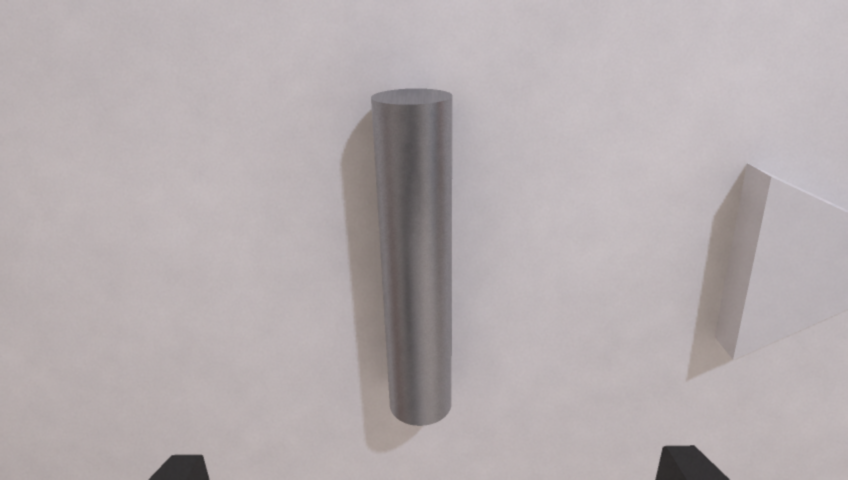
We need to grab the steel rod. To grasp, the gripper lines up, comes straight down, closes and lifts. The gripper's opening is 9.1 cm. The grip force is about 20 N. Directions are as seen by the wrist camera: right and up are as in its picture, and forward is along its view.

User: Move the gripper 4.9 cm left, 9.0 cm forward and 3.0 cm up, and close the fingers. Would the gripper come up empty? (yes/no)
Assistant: yes
